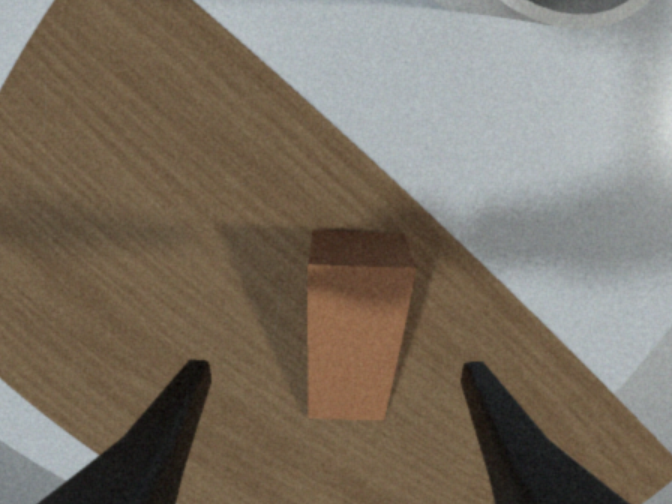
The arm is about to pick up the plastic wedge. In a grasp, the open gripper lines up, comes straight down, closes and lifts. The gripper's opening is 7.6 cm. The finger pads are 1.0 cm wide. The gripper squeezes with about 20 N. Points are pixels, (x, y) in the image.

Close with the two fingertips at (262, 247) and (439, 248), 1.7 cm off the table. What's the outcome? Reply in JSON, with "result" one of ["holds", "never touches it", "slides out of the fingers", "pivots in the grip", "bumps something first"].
{"result": "holds"}
